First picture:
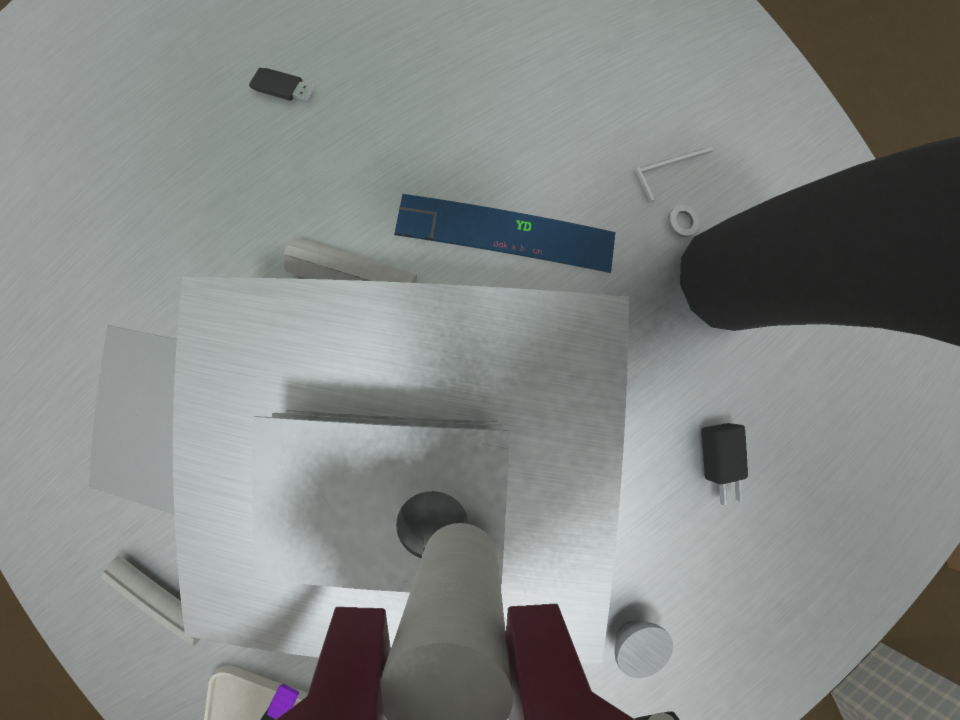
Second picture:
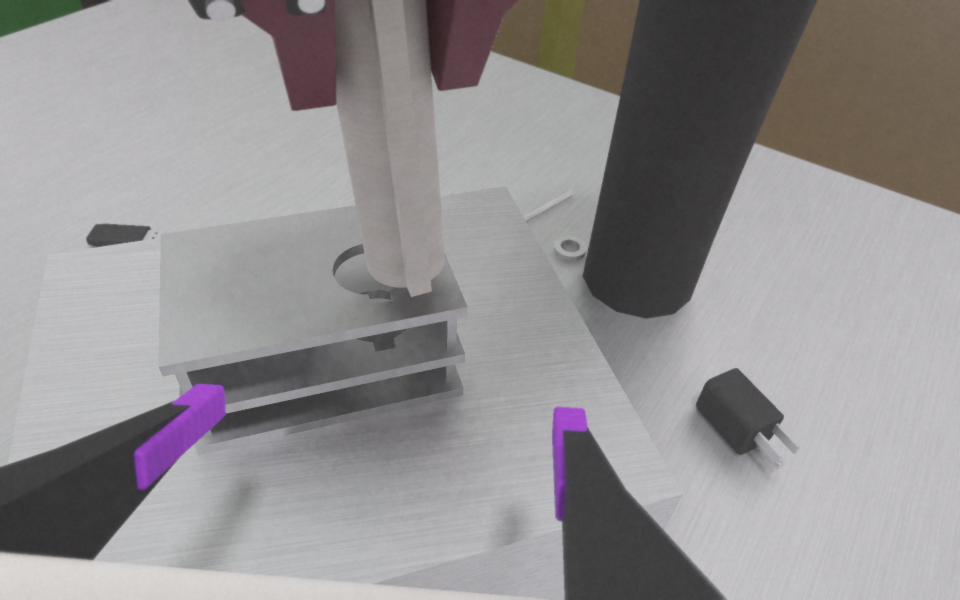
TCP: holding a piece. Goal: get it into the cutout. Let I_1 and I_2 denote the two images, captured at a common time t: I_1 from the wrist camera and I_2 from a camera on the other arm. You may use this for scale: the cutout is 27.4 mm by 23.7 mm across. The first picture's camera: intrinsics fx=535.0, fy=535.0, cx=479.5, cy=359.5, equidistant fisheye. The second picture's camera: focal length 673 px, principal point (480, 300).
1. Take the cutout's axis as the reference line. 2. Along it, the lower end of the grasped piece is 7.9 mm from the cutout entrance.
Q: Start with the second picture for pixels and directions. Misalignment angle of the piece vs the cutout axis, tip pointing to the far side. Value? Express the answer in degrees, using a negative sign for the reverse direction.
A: 0
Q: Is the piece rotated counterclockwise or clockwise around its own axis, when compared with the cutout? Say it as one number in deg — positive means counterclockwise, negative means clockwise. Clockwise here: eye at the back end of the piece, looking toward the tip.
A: 3
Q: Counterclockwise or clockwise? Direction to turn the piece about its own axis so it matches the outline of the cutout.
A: clockwise
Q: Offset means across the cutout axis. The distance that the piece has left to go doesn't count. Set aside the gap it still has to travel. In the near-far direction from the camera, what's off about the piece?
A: It's too near the camera.
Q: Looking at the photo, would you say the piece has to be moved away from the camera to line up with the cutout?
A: Yes
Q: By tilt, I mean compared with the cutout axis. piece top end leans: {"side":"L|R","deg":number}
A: {"side":"L","deg":4}
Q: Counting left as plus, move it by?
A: 10.4 mm
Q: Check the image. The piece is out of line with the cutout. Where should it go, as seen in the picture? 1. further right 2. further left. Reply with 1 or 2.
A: 2
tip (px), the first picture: (460, 558)
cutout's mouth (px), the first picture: (432, 526)
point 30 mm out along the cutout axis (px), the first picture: (430, 555)
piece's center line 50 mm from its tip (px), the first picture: (453, 625)
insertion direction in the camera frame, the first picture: [-0.07, 0.04, 1.00]
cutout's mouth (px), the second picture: (371, 267)
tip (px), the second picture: (406, 260)
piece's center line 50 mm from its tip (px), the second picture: (386, 107)
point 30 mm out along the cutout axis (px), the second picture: (364, 187)
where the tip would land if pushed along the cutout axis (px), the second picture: (406, 279)
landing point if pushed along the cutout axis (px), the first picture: (459, 550)
